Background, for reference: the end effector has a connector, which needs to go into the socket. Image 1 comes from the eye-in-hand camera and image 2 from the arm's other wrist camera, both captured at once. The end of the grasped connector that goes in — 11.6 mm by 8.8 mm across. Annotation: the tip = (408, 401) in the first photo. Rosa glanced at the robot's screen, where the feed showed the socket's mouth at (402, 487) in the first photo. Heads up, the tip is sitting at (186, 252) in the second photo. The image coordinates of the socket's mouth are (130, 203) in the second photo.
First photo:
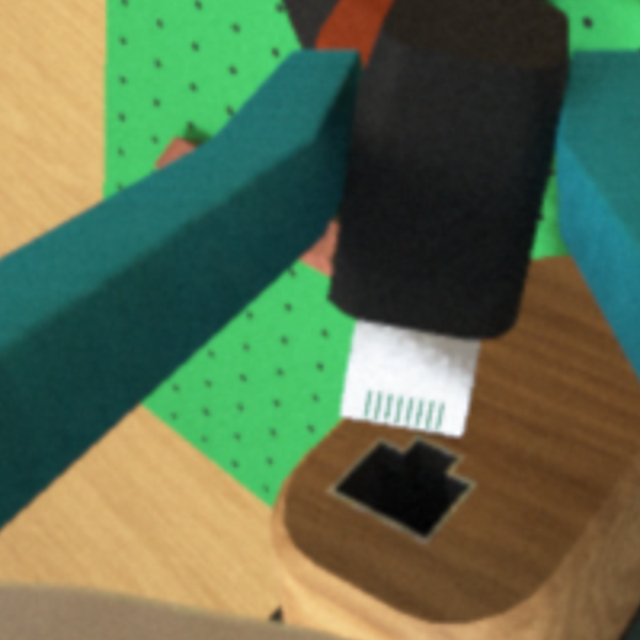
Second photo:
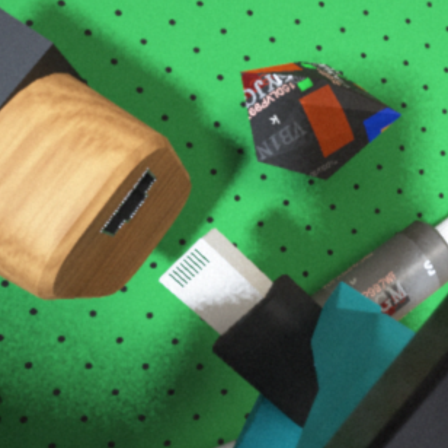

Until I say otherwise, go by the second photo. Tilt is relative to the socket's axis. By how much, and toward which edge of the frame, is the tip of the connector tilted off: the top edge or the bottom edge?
11.4° toward the top edge
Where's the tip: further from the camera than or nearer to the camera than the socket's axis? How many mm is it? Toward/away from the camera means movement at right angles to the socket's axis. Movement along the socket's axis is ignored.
0.1 mm nearer
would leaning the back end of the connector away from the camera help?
no
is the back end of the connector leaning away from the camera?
yes
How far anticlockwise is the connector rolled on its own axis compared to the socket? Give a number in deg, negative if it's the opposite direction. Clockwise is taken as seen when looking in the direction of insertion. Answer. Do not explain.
28.3
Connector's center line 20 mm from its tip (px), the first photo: (438, 238)
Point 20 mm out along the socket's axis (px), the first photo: (385, 333)
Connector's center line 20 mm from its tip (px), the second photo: (268, 327)
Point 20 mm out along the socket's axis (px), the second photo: (230, 265)
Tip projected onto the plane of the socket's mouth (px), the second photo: (122, 213)
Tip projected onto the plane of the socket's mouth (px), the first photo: (418, 496)
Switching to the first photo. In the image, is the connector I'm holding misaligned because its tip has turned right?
No
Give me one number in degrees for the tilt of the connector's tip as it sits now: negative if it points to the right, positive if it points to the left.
+12.2°
